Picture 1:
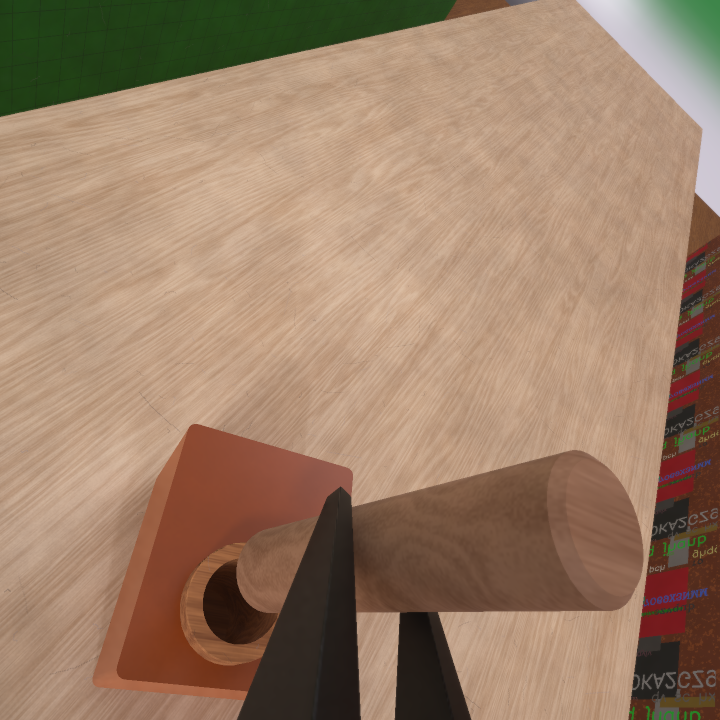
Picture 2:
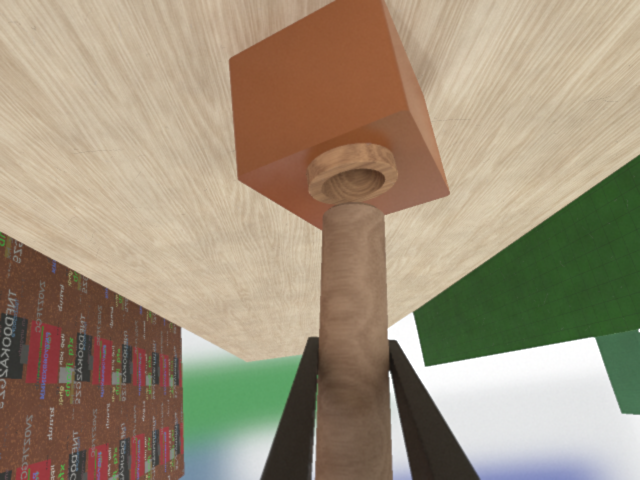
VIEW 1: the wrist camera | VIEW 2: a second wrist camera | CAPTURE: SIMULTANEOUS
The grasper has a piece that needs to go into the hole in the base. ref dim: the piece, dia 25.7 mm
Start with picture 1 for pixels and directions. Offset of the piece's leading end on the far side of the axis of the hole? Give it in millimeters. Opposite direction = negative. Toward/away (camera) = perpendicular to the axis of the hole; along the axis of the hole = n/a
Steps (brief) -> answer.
Picture 1: tip at (270, 569), hole at (243, 599)
Picture 2: tip at (353, 213), hole at (353, 185)
Let g be the gap along the axis, d the offset away from picture 1's camera, and s the offset downward in picture 1
s ≈ -4.4 mm
In picture 1 it looks 11.0 mm out along the axis: 0.33 g + 0.94 d + 0.03 s = 11.0
In picture 2 it looks 11.6 mm out along the axis: 0.9 g + 0.35 d - 0.27 s = 11.6
Solving: g = 8.1 mm, d = 9.0 mm
=> 9.0

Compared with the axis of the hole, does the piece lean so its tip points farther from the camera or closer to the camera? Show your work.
If it were straight, the piece would be seen about 23° from end-on
It's seen about 27° from end-on
Its back end leans 27 - 23 = 4° farther from the camera, so its tip points closer to the camera
=> Closer
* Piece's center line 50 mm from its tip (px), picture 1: (359, 557)
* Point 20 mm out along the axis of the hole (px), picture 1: (264, 589)
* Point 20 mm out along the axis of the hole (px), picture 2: (361, 231)
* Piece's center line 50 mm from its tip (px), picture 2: (353, 334)
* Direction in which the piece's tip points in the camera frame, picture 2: [0.03, -0.93, 0.37]
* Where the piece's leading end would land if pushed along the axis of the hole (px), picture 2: (350, 196)
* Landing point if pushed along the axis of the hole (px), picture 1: (262, 574)

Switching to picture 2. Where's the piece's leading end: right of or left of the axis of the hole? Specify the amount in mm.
Left, 2.0 mm

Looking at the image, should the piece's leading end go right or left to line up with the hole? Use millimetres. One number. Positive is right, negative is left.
2.0
